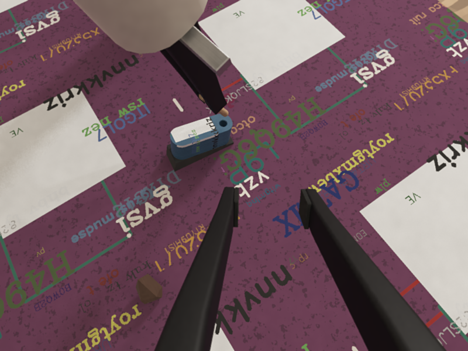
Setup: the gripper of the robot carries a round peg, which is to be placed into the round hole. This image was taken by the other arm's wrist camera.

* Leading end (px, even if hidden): (225, 113)
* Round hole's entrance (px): (223, 123)
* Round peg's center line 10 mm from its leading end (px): (222, 111)
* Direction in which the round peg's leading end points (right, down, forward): [0.30, 0.07, 0.95]
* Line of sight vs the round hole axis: 37°
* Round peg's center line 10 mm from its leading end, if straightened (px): (226, 107)
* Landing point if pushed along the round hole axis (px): (223, 123)

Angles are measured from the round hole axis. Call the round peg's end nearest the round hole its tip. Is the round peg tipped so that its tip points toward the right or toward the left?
Its tip points toward the right.

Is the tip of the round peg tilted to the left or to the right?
The tip is tilted to the right.

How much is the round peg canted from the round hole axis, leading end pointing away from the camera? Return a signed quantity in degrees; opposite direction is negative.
26

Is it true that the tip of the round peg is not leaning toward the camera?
Yes
